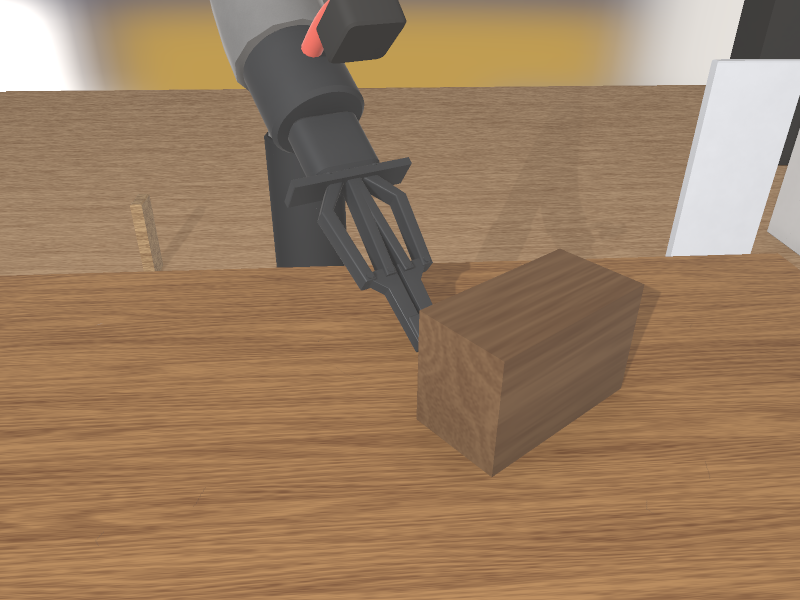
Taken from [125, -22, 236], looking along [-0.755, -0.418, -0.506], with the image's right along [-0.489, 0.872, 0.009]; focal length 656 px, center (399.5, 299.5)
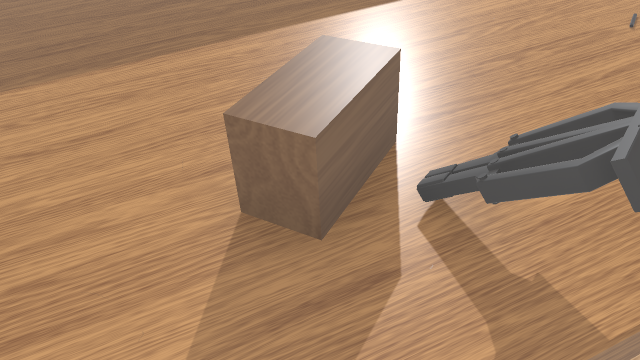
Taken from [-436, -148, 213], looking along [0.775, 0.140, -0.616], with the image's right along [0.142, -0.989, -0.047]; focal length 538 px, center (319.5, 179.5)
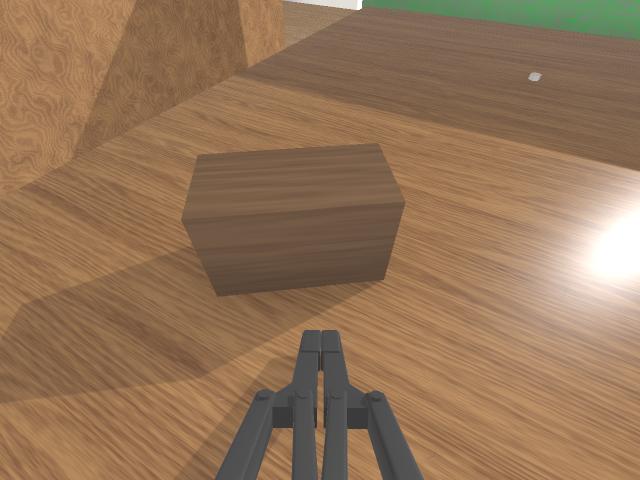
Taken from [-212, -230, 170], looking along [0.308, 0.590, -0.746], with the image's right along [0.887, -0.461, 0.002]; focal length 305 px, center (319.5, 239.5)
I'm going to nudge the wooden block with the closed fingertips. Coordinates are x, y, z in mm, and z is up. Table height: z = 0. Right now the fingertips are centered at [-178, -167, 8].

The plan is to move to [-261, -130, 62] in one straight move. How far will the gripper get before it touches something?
All the way

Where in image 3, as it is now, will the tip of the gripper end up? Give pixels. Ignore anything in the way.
[99, 296]

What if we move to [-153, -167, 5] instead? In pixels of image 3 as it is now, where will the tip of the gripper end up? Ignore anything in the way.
[358, 322]
